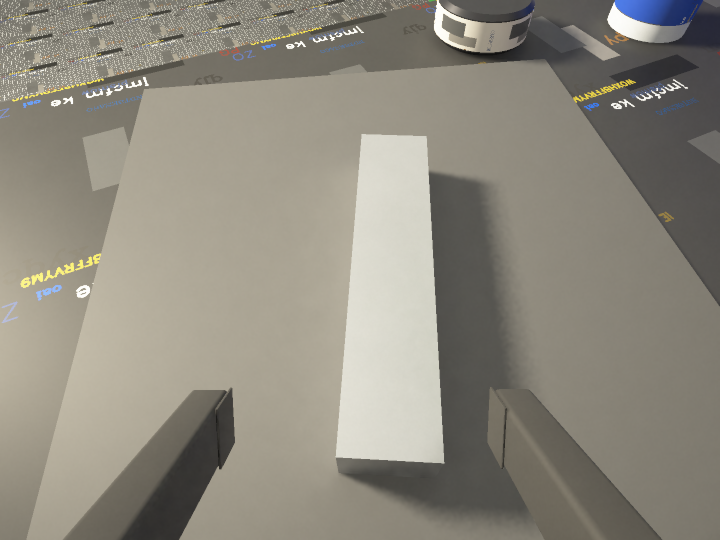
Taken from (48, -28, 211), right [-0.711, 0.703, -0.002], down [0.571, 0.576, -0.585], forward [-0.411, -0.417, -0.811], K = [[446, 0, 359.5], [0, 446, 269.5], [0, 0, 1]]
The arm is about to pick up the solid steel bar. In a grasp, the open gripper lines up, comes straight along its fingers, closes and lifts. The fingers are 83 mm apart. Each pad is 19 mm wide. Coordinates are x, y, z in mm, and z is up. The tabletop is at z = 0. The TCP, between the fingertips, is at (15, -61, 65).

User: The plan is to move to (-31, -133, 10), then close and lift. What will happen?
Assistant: A finger hits the solid steel bar on the way in.
